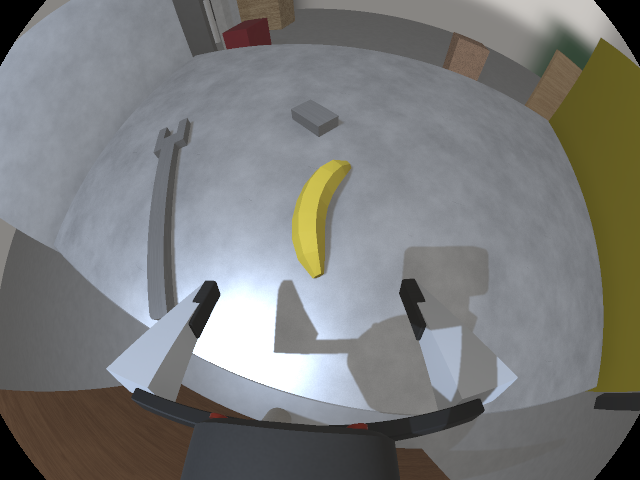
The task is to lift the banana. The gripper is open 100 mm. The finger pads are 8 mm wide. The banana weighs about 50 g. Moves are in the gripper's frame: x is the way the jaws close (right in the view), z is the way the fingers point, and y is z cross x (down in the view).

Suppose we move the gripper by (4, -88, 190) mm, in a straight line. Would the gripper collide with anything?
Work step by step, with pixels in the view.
Path of the gripper's tip: (306, 290) to (317, 120)
Height above the table: 70 mm to 15 mm
Nothing is in the way.
Answer: No.

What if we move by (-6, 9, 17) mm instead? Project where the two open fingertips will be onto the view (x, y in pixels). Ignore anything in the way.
(222, 282) and (380, 281)

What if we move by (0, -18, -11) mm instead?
(201, 273) and (413, 271)
